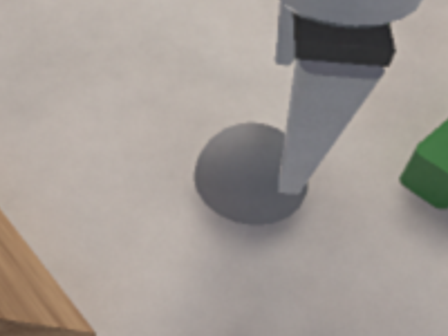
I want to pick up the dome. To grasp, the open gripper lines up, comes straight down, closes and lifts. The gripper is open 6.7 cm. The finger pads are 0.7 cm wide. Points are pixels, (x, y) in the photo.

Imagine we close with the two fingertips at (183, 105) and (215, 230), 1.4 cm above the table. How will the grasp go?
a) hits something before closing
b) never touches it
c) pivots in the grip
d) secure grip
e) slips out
b
